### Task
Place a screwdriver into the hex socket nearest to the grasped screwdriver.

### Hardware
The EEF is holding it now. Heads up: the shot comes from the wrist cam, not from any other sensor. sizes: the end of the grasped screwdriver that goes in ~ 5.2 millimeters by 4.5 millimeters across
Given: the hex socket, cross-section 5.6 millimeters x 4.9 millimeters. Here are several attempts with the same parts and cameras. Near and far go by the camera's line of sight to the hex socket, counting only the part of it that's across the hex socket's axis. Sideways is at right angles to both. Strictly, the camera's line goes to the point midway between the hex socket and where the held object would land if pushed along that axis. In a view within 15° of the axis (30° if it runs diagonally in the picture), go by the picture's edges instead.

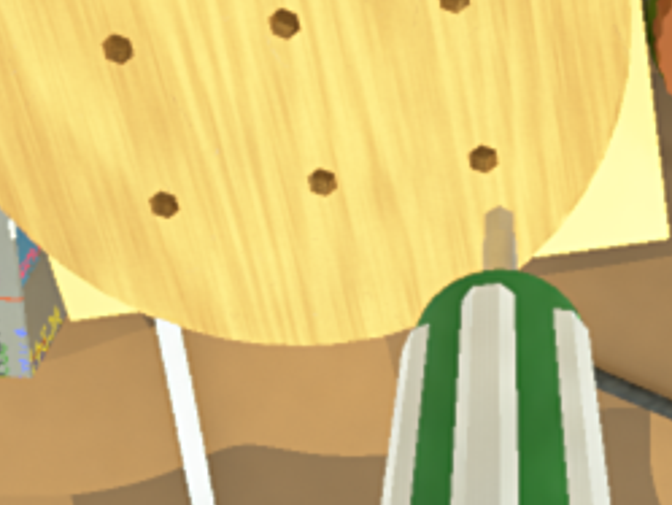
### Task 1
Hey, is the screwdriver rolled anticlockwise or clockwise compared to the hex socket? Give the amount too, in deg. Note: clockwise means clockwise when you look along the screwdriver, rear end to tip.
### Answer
Clockwise, 9°
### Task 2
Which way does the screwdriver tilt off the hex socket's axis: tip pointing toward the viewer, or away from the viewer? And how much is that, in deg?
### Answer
Away, 4°
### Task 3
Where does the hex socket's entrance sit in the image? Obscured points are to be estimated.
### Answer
(483, 159)
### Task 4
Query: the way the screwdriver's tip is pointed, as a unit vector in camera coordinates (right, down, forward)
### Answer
[0.00, -0.38, 0.93]

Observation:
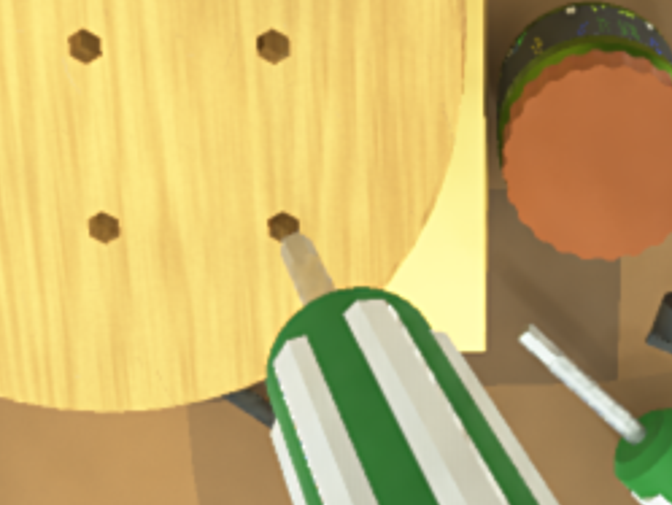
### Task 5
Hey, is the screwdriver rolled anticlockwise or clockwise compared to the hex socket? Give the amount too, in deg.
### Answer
Clockwise, 12°
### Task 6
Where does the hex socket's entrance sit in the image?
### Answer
(283, 227)
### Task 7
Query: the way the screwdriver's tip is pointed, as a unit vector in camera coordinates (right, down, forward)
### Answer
[-0.30, -0.33, 0.89]
